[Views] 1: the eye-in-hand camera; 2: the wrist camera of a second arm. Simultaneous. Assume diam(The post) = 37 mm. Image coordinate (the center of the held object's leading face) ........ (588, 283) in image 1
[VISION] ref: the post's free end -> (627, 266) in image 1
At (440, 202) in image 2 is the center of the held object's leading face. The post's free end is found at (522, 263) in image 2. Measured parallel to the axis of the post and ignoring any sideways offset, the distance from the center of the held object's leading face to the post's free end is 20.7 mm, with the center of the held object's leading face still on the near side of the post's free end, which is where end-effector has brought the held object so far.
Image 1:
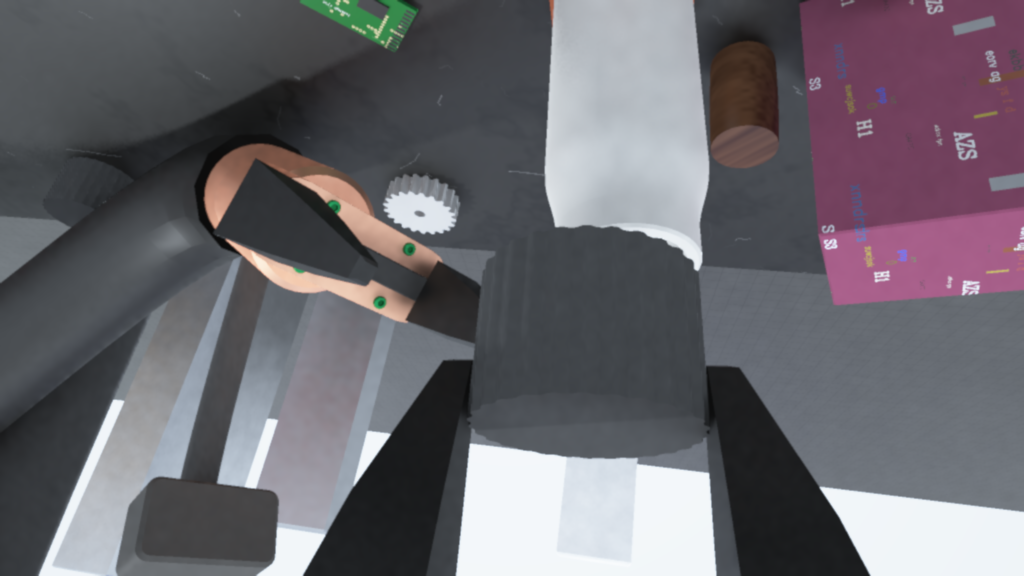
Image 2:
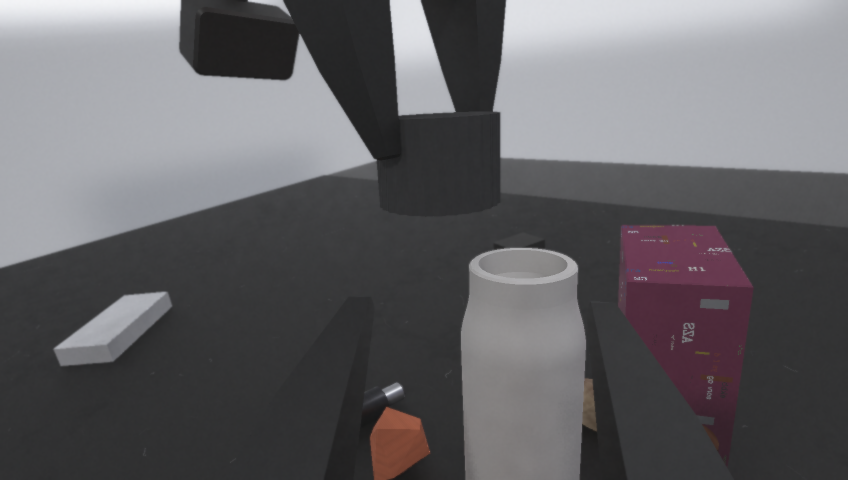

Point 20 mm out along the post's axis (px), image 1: (628, 337)
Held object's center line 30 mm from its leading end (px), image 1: (585, 429)
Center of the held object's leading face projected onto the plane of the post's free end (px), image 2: (442, 256)
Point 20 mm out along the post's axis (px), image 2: (522, 206)
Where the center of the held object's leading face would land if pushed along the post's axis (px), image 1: (589, 200)

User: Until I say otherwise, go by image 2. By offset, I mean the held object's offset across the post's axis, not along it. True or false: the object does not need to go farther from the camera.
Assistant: True
